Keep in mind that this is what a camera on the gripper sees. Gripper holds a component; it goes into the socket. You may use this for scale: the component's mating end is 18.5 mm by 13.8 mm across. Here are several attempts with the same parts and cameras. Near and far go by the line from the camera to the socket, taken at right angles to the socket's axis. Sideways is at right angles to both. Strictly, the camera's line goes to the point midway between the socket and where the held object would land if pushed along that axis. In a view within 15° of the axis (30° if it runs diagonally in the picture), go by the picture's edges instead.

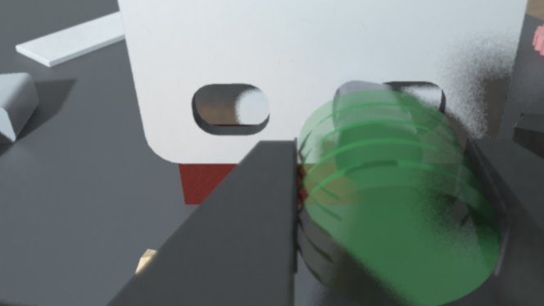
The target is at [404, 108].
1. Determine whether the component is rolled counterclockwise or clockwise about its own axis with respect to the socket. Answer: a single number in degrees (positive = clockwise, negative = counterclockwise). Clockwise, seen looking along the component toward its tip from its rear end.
+10

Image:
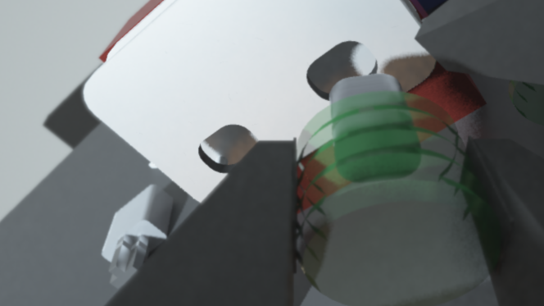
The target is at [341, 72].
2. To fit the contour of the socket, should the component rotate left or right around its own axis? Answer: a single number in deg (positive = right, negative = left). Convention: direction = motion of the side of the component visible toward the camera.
-30

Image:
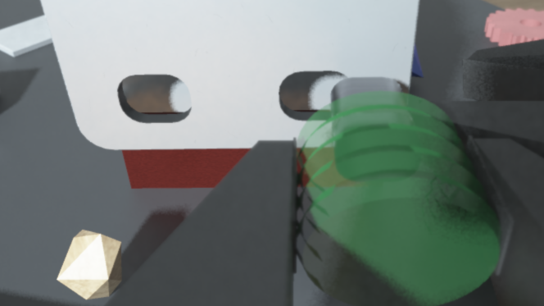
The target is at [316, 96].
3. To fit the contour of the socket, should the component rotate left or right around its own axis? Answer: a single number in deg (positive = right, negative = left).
0

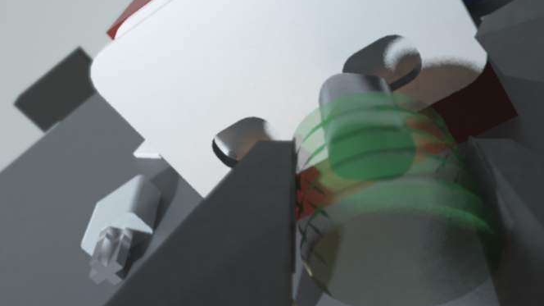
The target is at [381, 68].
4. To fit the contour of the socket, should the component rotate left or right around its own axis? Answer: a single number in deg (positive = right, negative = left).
-41

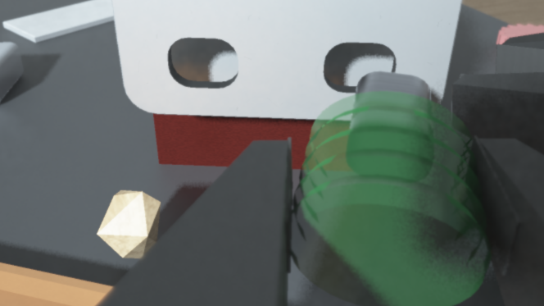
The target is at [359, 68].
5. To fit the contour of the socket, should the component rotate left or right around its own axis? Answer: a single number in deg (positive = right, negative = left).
-1

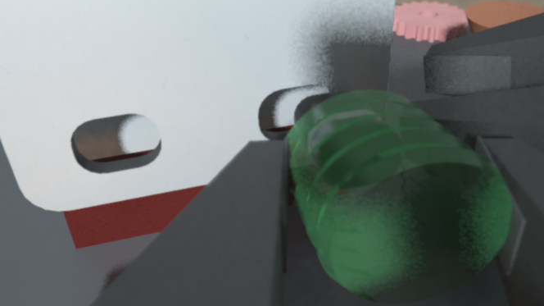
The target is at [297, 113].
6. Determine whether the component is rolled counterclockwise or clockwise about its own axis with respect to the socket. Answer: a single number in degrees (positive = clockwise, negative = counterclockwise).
+1

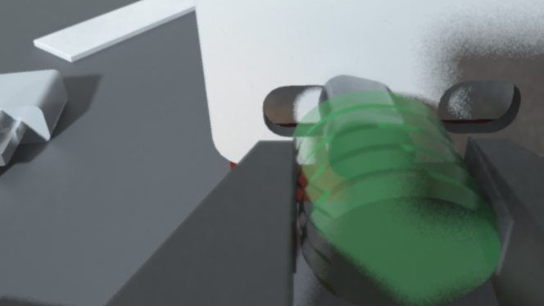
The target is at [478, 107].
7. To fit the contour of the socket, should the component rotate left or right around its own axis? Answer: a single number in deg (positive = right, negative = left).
-16

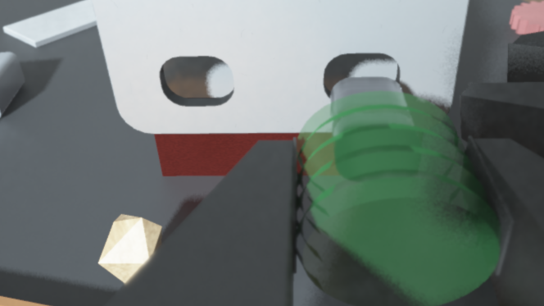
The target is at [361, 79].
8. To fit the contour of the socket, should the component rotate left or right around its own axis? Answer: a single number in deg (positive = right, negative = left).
0
